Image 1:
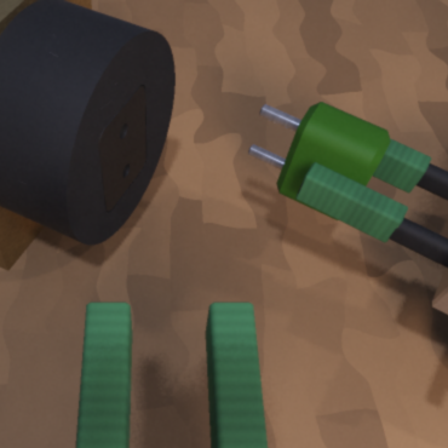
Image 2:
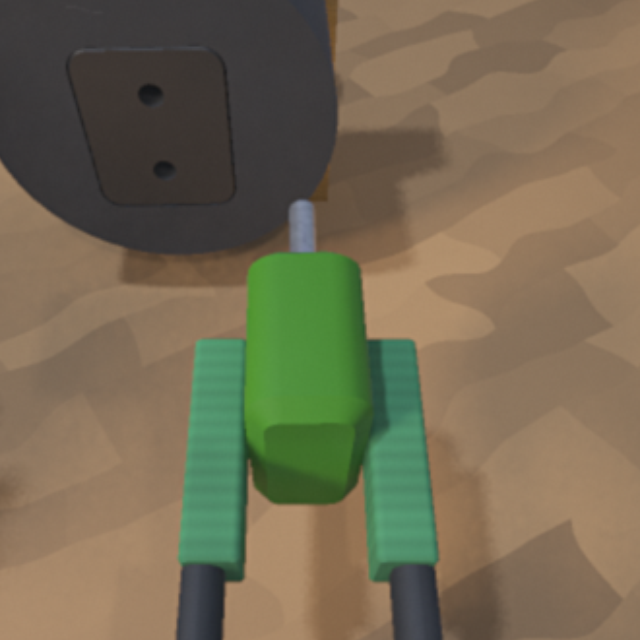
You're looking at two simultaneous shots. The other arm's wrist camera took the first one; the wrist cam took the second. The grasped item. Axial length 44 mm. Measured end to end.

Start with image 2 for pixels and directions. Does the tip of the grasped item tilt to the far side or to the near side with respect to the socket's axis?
near side
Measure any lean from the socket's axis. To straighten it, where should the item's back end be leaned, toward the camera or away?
It should be leaned toward the camera.
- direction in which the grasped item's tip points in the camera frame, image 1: [-0.87, -0.47, 0.17]
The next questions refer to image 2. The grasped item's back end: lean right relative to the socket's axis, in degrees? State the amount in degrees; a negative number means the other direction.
0
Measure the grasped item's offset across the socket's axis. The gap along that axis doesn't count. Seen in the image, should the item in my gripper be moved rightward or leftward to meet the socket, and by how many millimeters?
Leftward, 29.4 mm
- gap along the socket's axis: 38.2 mm
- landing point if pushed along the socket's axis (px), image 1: (163, 96)
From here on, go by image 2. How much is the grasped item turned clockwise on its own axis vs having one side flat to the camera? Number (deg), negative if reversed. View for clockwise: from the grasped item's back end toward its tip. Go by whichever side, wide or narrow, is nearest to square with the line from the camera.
2
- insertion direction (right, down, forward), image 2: [-0.03, -0.81, 0.59]
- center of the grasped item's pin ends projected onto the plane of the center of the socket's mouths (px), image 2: (294, 121)
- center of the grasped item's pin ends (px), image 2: (301, 244)
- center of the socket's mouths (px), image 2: (158, 135)
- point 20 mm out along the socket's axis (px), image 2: (150, 195)
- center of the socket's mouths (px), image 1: (125, 151)
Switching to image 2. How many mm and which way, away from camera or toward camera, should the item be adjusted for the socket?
6.3 mm away from the camera.
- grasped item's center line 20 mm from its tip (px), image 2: (303, 334)
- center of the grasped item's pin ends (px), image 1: (255, 130)
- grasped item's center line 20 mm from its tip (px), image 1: (305, 152)
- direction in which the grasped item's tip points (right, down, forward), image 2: [-0.01, -0.85, 0.52]
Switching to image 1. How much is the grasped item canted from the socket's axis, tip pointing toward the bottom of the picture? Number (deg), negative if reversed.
-4
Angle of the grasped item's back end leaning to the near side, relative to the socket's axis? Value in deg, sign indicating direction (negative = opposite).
-3
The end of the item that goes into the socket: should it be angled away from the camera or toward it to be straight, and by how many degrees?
Away from the camera, 3°
